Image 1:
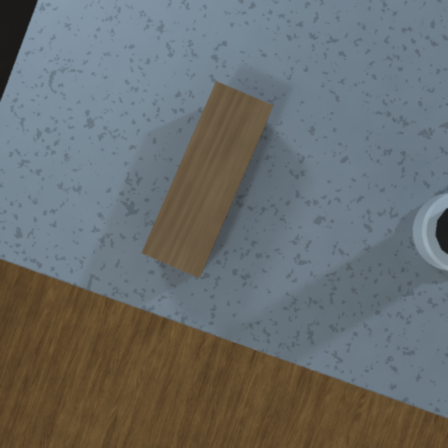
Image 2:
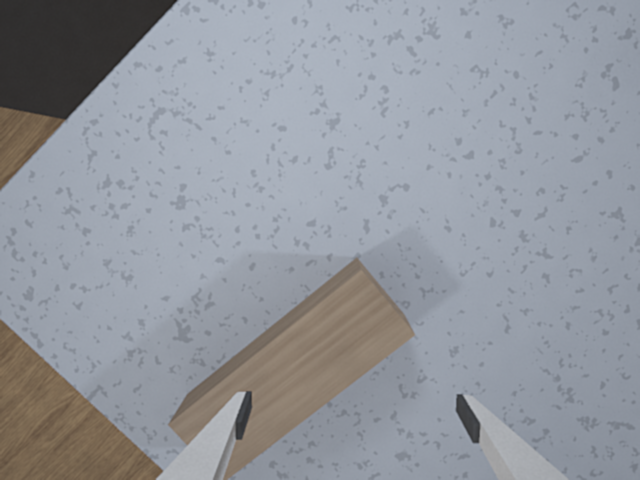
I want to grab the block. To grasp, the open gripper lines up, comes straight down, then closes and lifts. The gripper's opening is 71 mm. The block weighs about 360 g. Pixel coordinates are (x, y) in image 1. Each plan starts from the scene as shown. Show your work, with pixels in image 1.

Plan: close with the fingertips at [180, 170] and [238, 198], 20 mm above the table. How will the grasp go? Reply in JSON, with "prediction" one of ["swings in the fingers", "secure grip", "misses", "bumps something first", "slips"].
Way in: clear.
The fingers overlap it by 30 mm from their tips.
Width at the pads: 62 mm
Once gripped, the pads press on it head-on.
Weight: about 360 g
Center of mass: [208, 182], 1 mm horizontally from the middle of where it's gripped
The pads can hold that.
Answer: {"prediction": "secure grip"}

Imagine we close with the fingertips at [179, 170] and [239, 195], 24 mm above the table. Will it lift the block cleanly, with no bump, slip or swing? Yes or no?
Way in: clear.
The fingers overlap it by 26 mm from their tips.
Width at the pads: 62 mm
Once gripped, the pads press on it head-on.
Weight: about 360 g
Center of mass: [208, 182], 1 mm horizontally from the middle of where it's gripped
The pads can hold that.
Answer: Yes

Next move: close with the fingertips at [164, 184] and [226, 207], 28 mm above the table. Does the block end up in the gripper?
Way in: a finger hits the block at [228, 203].
Answer: No.
